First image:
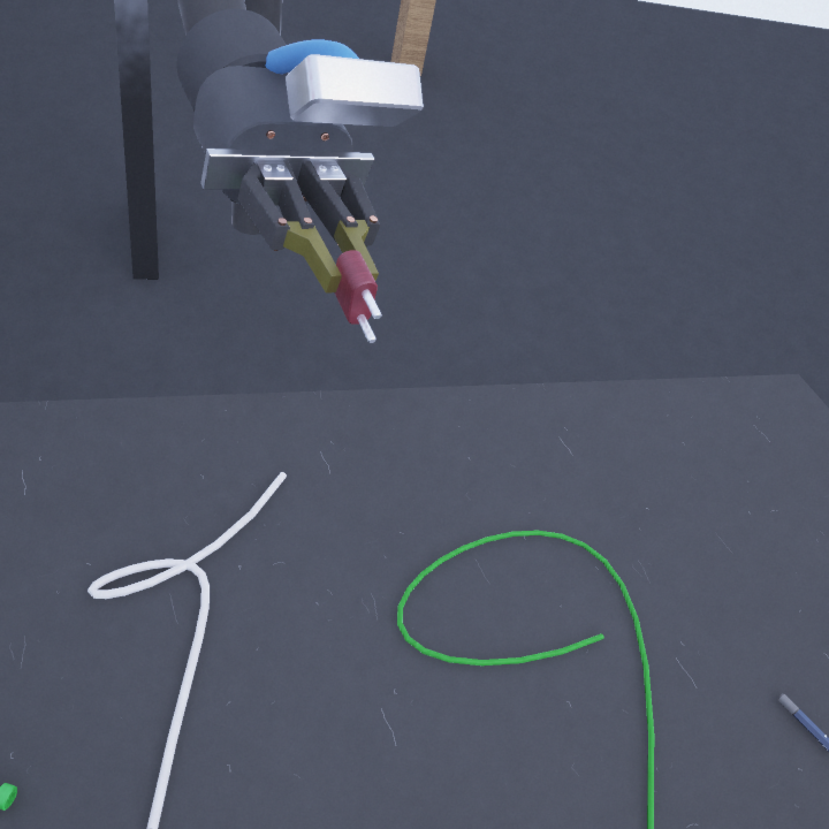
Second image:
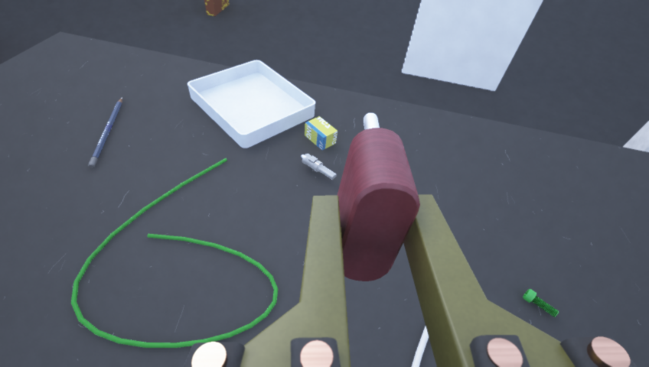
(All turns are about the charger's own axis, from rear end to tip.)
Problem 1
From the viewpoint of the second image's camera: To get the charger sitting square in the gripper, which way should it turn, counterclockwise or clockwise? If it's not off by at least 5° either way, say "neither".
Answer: Counterclockwise
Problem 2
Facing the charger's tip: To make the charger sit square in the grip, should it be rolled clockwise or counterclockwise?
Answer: Clockwise
